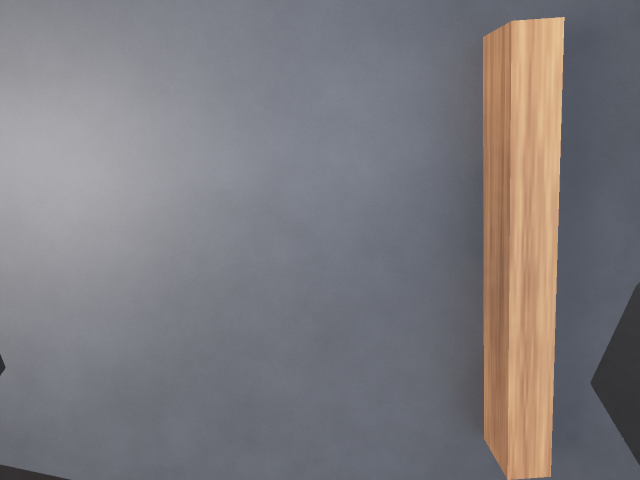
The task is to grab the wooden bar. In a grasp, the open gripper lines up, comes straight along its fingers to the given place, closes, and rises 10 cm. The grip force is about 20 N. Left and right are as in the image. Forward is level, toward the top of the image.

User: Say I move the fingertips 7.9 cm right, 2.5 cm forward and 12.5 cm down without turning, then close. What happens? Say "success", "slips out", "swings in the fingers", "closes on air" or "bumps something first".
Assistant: success

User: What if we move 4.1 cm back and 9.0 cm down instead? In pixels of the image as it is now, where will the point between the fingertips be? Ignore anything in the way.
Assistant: (307, 340)

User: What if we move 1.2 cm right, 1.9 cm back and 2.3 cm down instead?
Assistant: (359, 366)

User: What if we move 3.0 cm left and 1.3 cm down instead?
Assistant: (154, 303)

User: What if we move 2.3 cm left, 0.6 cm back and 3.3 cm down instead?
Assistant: (211, 300)
